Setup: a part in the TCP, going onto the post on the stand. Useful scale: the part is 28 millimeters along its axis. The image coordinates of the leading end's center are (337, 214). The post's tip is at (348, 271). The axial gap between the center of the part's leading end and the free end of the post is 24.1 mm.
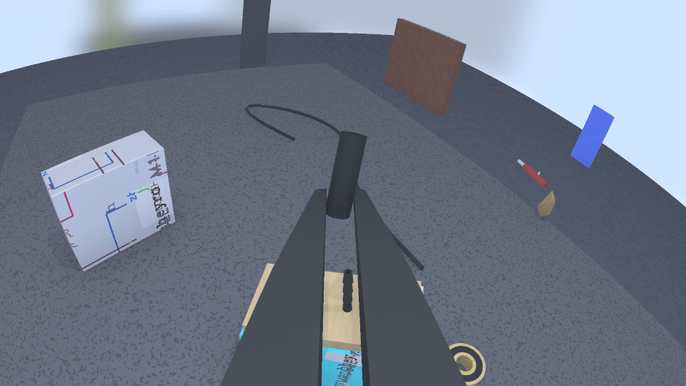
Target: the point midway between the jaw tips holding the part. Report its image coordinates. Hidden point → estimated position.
(339, 192)
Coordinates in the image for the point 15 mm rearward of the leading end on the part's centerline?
(345, 173)
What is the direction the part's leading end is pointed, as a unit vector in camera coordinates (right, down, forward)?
[-0.19, 0.94, 0.28]
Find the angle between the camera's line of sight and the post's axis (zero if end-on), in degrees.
41
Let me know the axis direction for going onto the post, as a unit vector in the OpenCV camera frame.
[0.01, 0.82, 0.58]
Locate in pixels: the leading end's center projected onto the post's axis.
(349, 224)
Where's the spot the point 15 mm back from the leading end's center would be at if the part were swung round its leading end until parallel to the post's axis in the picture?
(336, 178)
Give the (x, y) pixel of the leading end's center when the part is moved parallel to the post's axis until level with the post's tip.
(337, 261)
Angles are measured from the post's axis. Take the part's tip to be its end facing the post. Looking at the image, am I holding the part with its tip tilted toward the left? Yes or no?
Yes
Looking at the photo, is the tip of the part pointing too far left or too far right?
It's pointing too far left.
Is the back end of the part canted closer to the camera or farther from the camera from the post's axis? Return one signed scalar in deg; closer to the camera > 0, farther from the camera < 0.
-19
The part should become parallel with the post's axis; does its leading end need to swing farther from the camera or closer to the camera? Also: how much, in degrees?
19° farther
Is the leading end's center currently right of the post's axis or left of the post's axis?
Left
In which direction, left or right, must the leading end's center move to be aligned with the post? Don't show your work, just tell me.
Right
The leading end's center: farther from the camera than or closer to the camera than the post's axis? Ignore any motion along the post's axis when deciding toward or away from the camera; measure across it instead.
Farther
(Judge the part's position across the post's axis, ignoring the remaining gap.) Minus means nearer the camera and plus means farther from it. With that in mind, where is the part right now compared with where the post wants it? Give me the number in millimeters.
+5.2 mm
